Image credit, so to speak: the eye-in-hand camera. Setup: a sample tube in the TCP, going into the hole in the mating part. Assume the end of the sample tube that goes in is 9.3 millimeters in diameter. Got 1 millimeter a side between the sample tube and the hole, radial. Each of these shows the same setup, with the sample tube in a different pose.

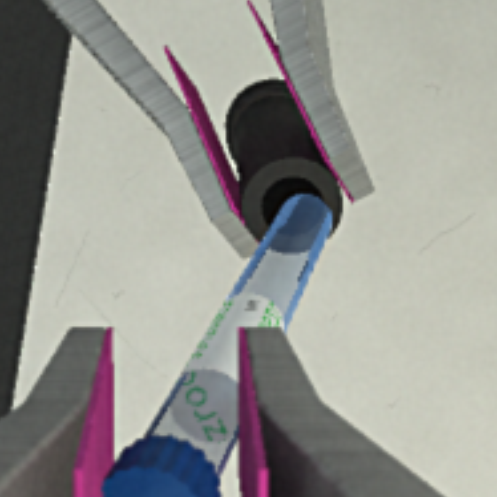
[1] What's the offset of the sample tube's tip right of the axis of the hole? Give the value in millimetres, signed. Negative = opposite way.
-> 2
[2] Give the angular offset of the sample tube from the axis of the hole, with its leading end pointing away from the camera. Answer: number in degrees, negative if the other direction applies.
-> 6
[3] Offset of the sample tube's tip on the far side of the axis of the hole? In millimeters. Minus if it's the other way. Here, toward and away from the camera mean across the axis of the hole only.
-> -1
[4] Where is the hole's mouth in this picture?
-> (292, 206)

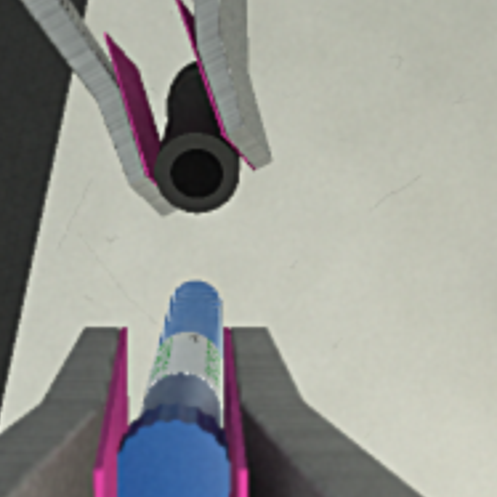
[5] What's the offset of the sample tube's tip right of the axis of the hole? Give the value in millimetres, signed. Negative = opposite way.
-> 4
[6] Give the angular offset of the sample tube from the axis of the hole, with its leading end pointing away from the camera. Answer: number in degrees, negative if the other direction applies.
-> 17
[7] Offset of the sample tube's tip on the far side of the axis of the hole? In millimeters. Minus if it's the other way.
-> 4
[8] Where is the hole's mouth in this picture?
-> (196, 173)

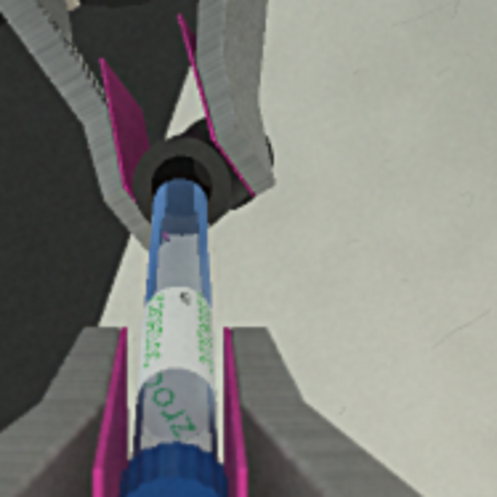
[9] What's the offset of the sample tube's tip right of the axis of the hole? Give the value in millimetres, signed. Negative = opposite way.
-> 2
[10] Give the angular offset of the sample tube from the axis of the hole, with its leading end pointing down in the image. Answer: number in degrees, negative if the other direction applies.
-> -11
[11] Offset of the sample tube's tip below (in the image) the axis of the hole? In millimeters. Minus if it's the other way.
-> 1
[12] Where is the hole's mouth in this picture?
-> (181, 186)

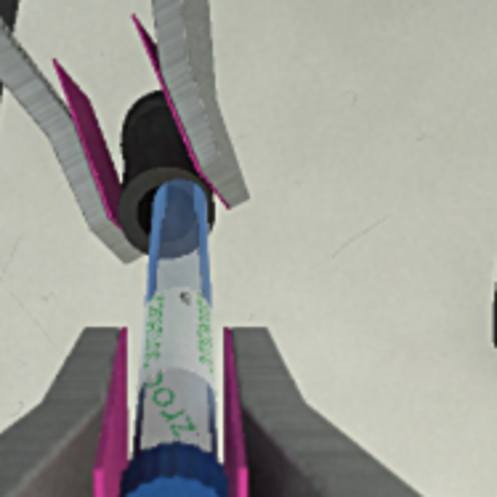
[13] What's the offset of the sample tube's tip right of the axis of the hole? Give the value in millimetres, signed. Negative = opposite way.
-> 2
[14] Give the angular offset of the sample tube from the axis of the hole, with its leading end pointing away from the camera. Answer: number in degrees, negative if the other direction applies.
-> 1
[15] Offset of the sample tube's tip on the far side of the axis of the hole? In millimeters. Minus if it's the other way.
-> -8
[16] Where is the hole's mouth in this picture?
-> (166, 213)

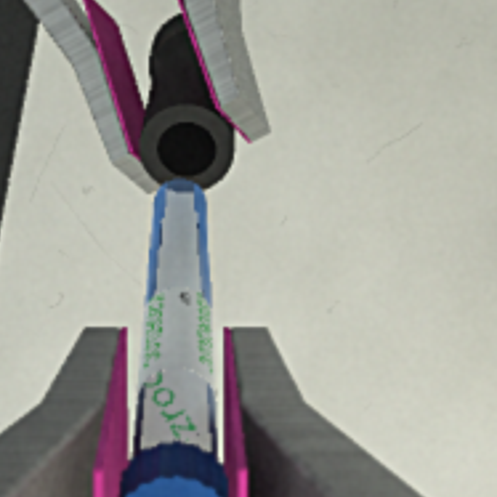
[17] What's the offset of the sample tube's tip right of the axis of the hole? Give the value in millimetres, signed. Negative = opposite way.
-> 0
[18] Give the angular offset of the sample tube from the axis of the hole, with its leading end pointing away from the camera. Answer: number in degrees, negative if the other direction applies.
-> 8
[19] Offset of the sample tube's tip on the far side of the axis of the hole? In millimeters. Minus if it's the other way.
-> -1
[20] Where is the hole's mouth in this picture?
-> (186, 149)

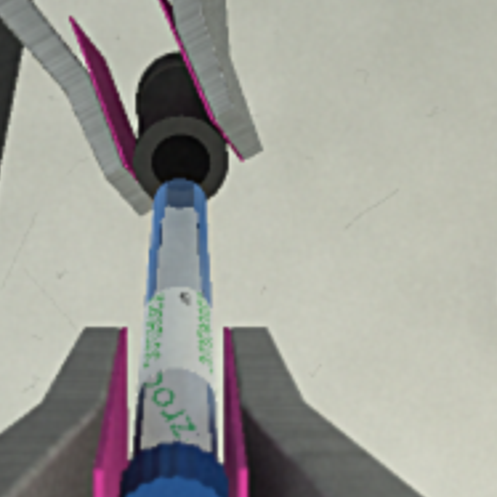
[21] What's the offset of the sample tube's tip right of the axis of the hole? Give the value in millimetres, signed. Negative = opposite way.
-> 0
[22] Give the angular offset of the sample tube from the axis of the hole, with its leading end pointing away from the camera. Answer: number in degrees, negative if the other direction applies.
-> 0
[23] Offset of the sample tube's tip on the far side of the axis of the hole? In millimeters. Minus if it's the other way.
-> 0
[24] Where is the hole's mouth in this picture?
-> (181, 162)

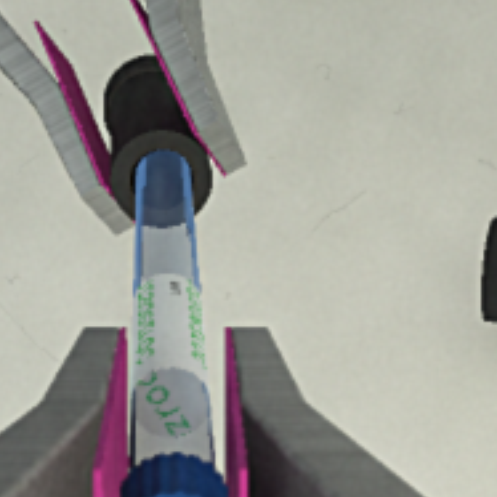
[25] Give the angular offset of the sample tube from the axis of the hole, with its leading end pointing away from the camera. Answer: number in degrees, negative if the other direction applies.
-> -3
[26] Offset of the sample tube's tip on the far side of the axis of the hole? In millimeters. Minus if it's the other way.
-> -4
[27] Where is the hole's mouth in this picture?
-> (161, 179)

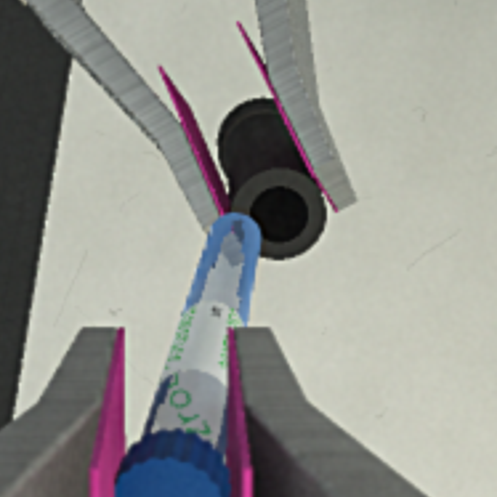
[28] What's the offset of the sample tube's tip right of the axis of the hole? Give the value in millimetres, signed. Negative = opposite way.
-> -9
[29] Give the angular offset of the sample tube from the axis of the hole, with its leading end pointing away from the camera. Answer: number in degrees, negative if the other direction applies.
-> 4
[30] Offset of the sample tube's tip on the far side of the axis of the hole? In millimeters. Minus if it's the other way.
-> -5
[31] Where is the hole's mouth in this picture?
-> (279, 214)
